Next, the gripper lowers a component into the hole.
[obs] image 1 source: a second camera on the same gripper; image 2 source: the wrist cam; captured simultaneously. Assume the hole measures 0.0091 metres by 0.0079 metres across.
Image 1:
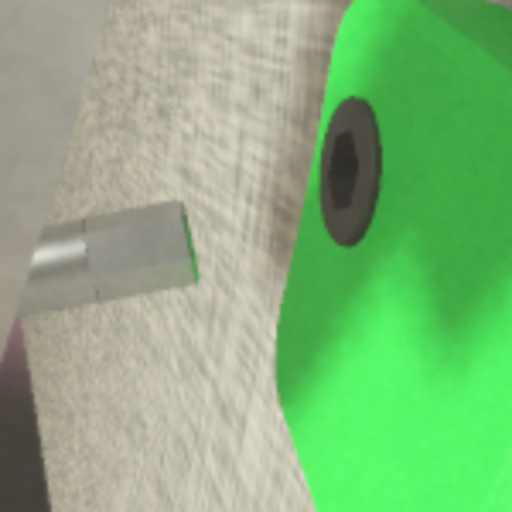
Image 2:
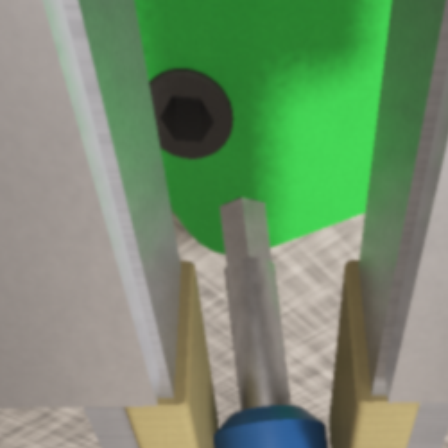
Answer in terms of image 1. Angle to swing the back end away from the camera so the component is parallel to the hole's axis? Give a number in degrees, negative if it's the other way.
-12

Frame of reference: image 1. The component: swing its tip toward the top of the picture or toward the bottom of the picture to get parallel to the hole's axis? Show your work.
Tip at [192, 240]
10 mm back along its center line: [91, 260]
If it were straight, that would be at [90, 232]
The difference has a component of 28.3 px toward the bottom of the picture
At about 10.33 px/mm, that's 28.3 / 10.33 = 2.7 mm
Its back end leans asin(2.7 / 10) = 16° that way, so its tip points toward the top of the picture
Answer: Down

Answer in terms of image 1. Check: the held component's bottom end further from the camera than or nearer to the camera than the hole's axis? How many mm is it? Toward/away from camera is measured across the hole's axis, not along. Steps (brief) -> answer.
Image 1: tip at [192, 240], hole at [342, 170]
Image 2: tip at [242, 208], hole at [187, 119]
Let g be the gap along the axis, d the offset away from image 1's camera, and s the offset downward in image 1
s ≈ 8.5 mm
In image 1 it looks 14.0 mm out along the axis: 0.93 g + 0.36 d - 0.01 s = 14.0
In image 2 it looks 9.0 mm across the axis (right is positive): -0.55 d + 0.83 s = 9.0
Solving: g = 16.5 mm, d = -3.5 mm
Answer: 3.5 mm nearer

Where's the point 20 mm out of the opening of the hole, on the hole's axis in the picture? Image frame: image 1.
[153, 150]

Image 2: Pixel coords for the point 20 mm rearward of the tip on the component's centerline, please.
[256, 329]

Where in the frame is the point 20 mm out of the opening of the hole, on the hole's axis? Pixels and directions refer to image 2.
[187, 211]

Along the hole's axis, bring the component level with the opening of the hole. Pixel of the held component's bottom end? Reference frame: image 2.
[239, 135]

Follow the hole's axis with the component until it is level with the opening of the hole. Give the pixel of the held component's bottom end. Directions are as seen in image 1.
[349, 256]

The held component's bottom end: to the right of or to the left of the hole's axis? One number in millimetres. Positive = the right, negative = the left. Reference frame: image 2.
8.9

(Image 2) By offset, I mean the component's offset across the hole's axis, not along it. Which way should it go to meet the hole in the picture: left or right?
Left
